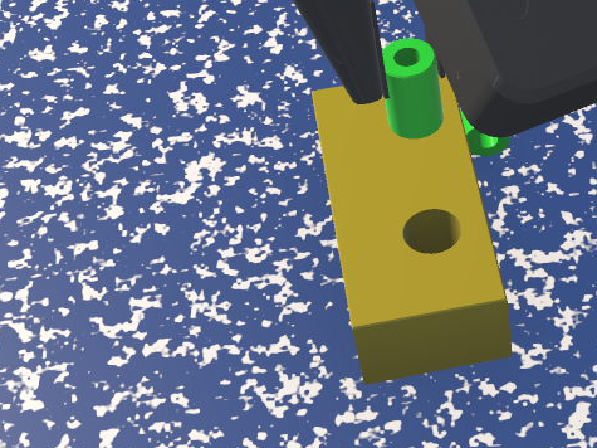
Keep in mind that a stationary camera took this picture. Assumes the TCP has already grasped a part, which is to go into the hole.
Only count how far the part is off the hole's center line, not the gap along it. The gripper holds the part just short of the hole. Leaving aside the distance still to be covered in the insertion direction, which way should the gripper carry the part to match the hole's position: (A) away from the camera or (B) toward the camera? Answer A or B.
B

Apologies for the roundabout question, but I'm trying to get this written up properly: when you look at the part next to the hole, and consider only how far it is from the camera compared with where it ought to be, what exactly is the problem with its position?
It's too far from the camera
